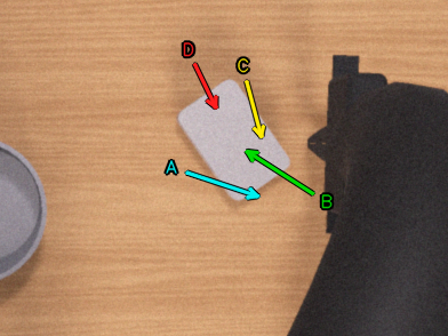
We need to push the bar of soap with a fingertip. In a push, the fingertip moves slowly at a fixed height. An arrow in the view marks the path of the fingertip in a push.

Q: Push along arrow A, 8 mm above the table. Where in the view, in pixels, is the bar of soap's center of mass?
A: (232, 139)

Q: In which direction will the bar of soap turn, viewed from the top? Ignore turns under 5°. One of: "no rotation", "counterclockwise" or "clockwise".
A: counterclockwise
